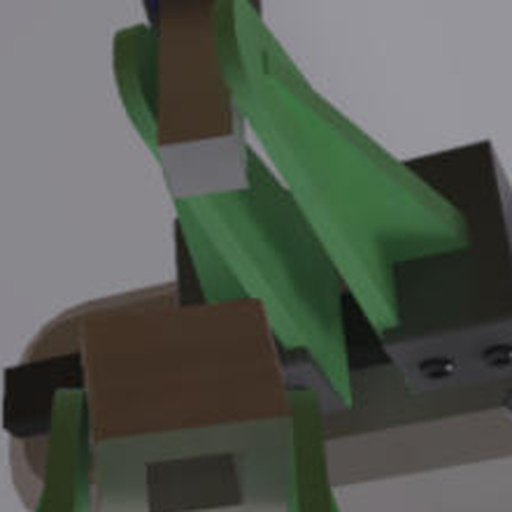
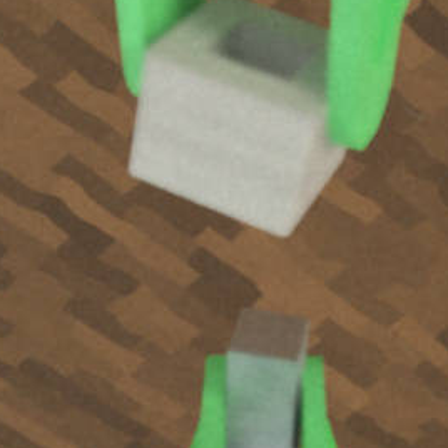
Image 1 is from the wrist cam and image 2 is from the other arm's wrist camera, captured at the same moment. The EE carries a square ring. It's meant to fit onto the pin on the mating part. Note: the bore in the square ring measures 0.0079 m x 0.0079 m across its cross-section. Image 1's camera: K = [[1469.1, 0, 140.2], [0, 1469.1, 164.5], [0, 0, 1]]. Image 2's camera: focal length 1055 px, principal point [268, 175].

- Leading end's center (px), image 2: [240, 166]
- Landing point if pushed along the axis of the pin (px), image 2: [234, 341]
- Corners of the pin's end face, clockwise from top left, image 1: [157, 147], [232, 135], [247, 187], [174, 198]
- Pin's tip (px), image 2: [269, 333]
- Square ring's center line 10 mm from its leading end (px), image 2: [259, 74]
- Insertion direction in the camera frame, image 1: [0.02, -0.71, 0.70]
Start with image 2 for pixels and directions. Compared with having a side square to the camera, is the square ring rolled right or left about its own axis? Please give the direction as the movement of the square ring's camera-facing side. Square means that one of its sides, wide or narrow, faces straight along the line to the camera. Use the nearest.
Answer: Left
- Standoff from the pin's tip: 21.5 mm
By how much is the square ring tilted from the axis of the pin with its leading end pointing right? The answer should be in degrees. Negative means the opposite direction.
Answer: -9
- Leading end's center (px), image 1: [173, 364]
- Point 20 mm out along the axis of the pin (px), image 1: [204, 331]
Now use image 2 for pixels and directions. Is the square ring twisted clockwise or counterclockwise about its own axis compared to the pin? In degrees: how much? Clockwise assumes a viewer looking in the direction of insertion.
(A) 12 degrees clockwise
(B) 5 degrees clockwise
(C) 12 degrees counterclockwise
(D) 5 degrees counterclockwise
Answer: A
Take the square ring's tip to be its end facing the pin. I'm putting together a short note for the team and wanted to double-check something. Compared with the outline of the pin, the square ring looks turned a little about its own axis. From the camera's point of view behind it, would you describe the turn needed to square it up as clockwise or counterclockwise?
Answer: Counterclockwise
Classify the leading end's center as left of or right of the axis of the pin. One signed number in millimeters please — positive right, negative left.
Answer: -3.6
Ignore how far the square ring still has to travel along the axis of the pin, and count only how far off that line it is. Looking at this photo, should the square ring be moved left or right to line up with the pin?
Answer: It should be moved right.
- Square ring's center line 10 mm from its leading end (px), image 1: [190, 459]
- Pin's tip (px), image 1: [202, 167]
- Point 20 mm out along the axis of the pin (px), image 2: [277, 173]
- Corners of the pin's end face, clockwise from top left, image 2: [242, 306], [308, 317], [297, 362], [227, 351]
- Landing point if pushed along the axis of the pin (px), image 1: [174, 186]
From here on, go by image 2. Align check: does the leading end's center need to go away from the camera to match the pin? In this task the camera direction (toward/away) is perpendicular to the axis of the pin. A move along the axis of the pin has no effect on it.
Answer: Yes
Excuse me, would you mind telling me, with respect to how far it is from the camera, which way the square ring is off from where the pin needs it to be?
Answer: Too near the camera
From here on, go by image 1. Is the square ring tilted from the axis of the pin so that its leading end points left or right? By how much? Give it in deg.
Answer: Left, 9 degrees
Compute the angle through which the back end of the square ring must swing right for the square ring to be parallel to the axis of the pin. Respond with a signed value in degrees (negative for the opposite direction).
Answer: -9
